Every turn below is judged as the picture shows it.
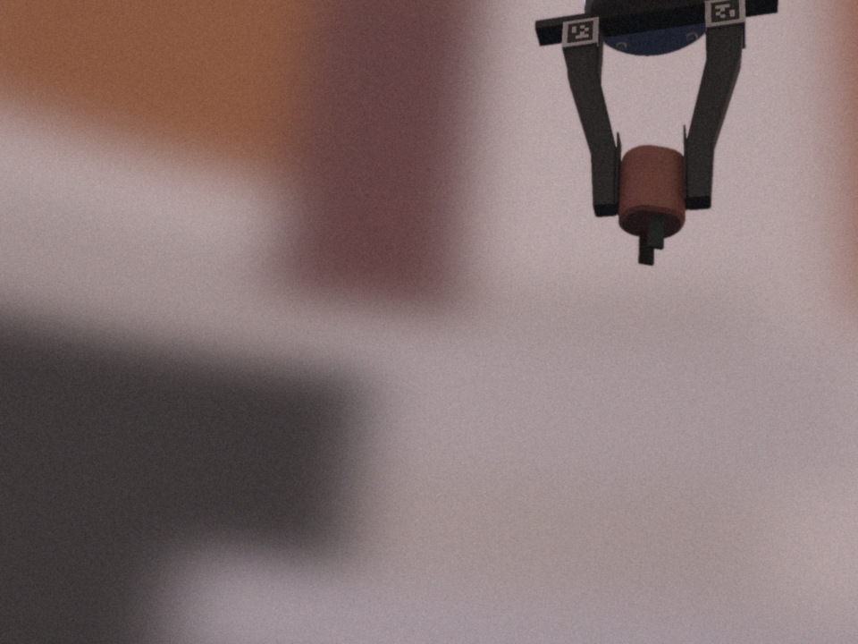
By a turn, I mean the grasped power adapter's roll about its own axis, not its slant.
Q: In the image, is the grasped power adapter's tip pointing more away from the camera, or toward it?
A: toward

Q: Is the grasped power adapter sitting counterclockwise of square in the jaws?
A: no
